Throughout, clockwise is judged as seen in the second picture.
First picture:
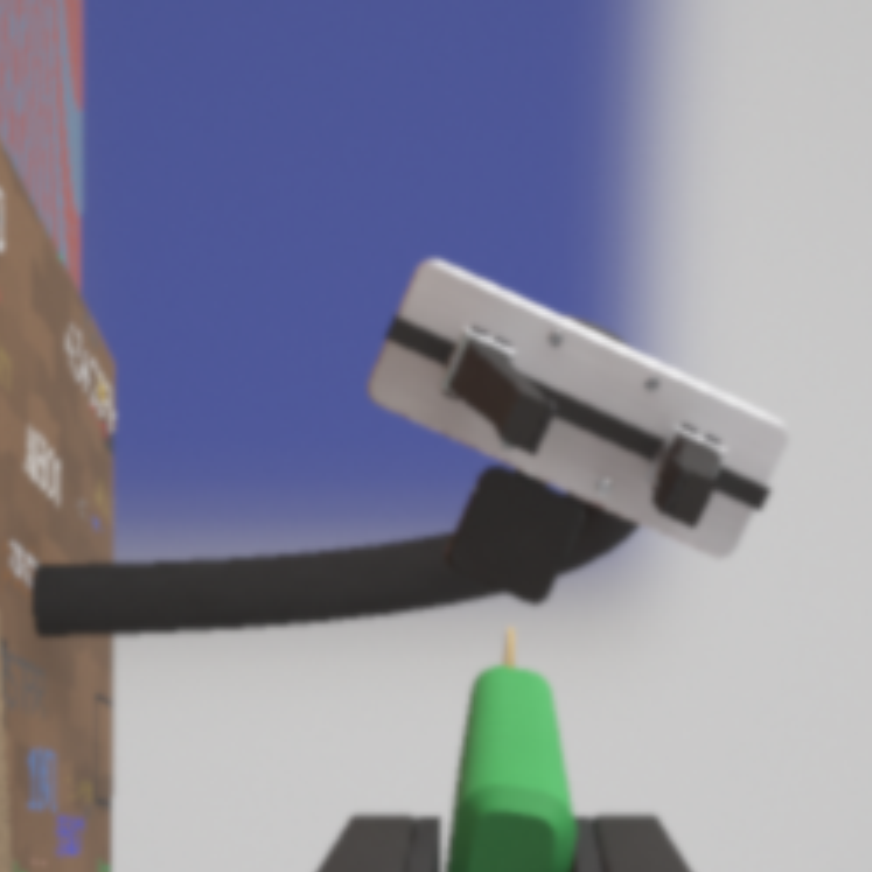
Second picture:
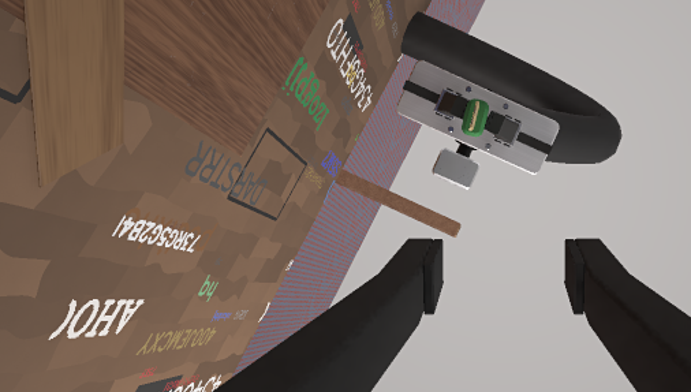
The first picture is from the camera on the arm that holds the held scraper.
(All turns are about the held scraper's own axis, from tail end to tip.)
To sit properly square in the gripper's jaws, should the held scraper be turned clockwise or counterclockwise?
clockwise
